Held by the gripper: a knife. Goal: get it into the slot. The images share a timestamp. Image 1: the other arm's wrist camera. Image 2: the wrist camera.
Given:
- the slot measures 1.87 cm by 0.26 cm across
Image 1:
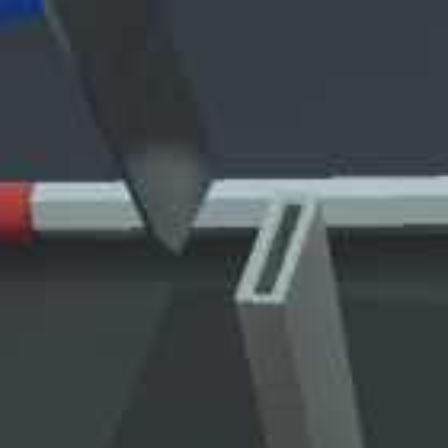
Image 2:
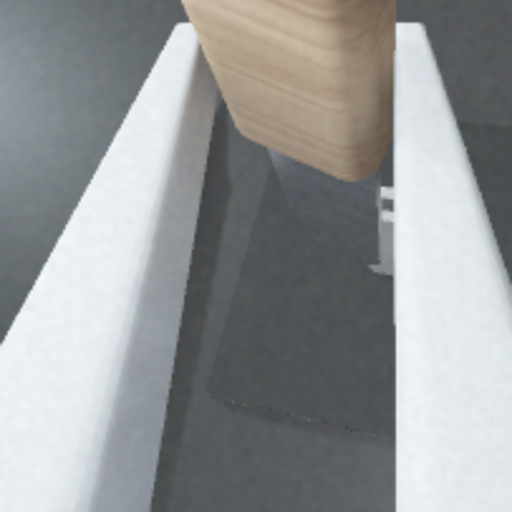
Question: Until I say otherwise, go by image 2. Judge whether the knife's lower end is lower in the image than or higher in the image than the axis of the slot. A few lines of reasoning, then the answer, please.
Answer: Tip at [341, 251], slot at [360, 200]
Gap along the axis ≈ 3.9 mm
Pushed straight in, it lands at [347, 256]
Its miss has a component of 55.3 px toward the bottom of the picture
Scale that way ≈ 4.86 px/mm
Offset = 55.3 / 4.86 = 11.4 mm
=> lower
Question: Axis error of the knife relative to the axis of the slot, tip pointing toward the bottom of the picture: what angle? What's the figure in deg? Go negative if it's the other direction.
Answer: -3
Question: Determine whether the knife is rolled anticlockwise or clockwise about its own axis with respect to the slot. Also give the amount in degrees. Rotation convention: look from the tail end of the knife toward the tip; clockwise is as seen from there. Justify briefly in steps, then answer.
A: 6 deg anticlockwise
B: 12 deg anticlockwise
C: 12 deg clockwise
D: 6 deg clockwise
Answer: Across its tip, its midline runs from [314, 238] to [369, 263]
Matched to the slot, that would run from [311, 244] to [371, 257]
So it's rolled about 12° clockwise
=> C
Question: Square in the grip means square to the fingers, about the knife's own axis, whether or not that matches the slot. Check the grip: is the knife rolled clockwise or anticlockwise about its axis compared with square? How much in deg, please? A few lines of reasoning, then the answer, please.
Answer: Across its tip, its midline runs from [314, 238] to [369, 263]
Square in the fingers, that would run from [311, 251] to [372, 251]
So it's rolled about 24° clockwise
=> 24 deg clockwise
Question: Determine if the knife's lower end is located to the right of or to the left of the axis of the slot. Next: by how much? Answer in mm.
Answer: 2.6 mm left
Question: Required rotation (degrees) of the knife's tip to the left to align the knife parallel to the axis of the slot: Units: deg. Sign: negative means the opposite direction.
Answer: -15
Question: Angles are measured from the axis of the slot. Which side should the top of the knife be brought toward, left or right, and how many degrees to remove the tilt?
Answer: Left, 15°
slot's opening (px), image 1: [278, 245]
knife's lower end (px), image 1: [193, 218]
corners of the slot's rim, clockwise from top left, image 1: [285, 200], [303, 201], [270, 292], [252, 290]
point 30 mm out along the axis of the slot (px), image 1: [241, 60]
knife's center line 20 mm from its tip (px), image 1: [154, 126]
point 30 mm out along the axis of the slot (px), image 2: [313, 146]
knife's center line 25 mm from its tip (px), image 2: [334, 218]
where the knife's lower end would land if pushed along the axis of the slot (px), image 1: [198, 240]
